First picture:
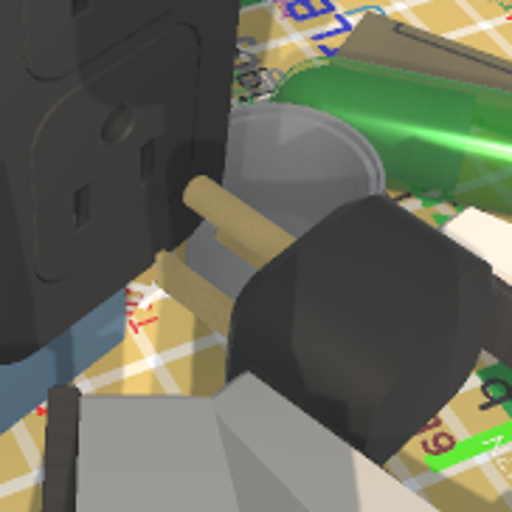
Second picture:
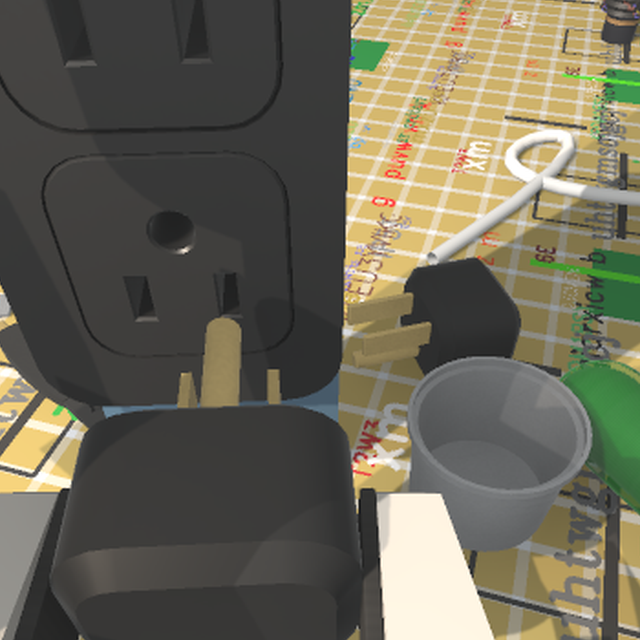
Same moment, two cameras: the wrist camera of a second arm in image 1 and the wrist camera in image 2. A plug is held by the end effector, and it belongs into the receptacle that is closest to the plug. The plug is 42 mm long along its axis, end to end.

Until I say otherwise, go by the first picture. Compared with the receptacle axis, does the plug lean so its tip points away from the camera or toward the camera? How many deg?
0 degrees

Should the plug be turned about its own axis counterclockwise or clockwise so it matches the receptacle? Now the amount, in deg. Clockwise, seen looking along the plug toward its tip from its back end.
0 degrees

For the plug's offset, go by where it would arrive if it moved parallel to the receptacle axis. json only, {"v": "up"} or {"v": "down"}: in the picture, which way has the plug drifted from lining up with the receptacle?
{"v": "down"}

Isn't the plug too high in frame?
No

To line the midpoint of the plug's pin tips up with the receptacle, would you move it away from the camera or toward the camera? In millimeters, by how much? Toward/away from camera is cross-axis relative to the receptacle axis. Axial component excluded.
11.6 mm toward

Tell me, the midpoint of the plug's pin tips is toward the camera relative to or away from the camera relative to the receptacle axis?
away
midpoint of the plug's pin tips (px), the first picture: (190, 217)
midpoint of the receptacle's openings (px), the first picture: (118, 157)
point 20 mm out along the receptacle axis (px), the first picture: (226, 235)
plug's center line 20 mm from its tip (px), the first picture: (298, 295)
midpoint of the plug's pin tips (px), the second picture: (228, 359)
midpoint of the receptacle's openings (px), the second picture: (179, 268)
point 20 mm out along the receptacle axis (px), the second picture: (166, 368)
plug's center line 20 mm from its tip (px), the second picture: (222, 470)
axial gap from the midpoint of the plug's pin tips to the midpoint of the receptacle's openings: 8.5 mm
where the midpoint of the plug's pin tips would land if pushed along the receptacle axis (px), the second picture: (230, 320)
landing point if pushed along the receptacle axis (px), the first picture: (147, 187)
